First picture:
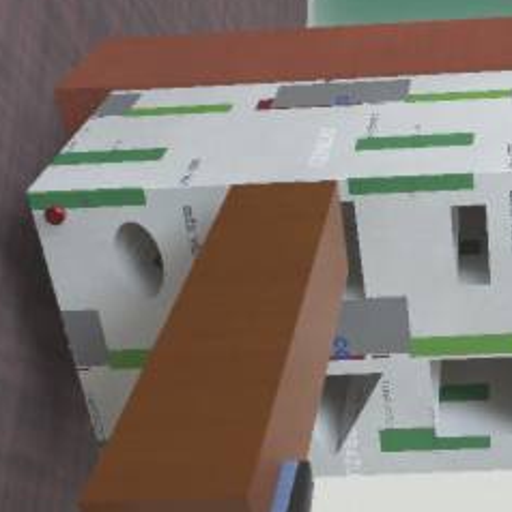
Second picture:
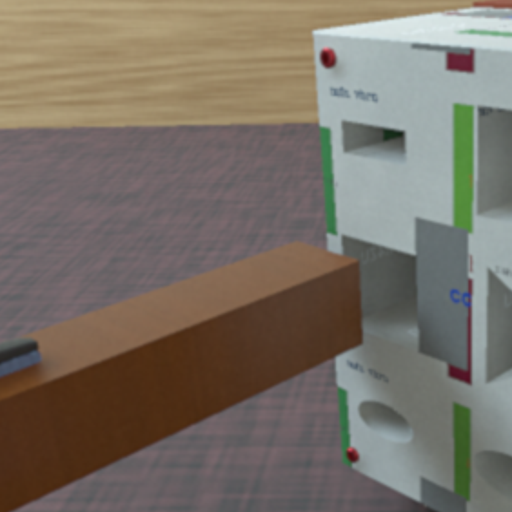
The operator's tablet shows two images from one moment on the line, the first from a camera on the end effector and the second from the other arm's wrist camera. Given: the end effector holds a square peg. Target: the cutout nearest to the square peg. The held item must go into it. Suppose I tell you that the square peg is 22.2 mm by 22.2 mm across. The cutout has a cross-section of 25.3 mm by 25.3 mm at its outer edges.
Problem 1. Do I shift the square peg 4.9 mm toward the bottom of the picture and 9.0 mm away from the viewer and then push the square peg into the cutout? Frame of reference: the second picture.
Not yet. That move goes the wrong way. Shift the square peg 4.9 mm toward the bottom of the picture and 9.0 mm toward the viewer. Then push it straight in.
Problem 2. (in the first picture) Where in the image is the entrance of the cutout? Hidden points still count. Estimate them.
(303, 253)
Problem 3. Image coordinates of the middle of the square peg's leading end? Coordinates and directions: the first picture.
(291, 228)
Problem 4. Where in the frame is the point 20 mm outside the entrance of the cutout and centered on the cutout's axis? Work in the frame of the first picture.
(289, 301)
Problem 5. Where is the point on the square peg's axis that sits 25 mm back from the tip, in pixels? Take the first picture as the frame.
(270, 290)
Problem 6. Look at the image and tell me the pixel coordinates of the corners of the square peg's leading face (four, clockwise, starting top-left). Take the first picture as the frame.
(231, 184), (337, 179), (348, 271), (247, 275)
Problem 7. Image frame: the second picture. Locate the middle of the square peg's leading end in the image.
(329, 292)
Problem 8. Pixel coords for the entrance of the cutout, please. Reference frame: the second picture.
(379, 292)
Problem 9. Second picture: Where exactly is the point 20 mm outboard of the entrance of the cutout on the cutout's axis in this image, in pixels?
(320, 317)
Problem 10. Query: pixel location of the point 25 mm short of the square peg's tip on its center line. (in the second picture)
(251, 324)
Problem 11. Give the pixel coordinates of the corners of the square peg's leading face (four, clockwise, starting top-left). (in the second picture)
(297, 240), (359, 260), (363, 344), (303, 320)
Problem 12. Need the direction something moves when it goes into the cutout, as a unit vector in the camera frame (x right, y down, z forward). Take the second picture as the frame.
[0.67, -0.35, 0.66]
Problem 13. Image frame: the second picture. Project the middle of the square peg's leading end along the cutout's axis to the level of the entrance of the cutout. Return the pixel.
(350, 283)
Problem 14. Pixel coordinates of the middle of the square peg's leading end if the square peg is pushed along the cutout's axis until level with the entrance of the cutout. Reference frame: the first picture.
(296, 213)
